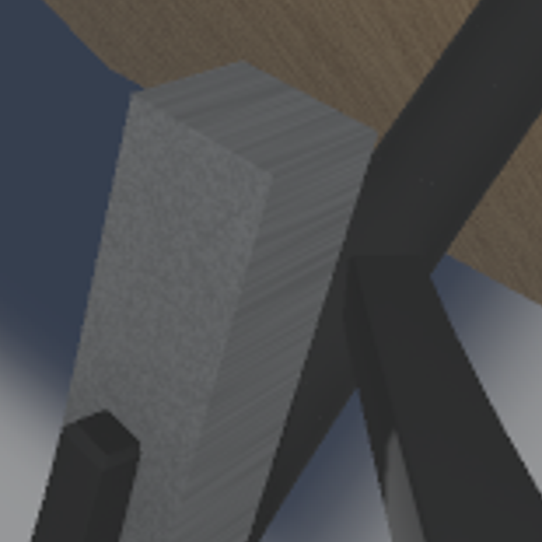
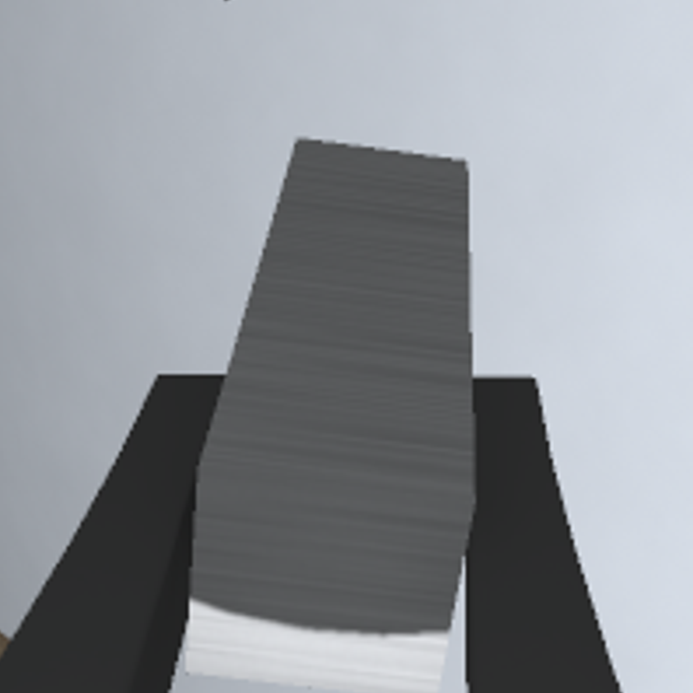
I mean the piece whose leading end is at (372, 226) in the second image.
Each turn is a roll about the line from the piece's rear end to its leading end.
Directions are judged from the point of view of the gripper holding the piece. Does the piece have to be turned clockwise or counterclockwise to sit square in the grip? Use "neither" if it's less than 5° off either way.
Counterclockwise

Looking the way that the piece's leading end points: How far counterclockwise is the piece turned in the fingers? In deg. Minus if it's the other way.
-8

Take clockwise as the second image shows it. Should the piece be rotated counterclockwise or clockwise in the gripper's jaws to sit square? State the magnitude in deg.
8° counterclockwise

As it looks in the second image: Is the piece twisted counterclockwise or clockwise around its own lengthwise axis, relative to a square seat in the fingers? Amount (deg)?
8° clockwise
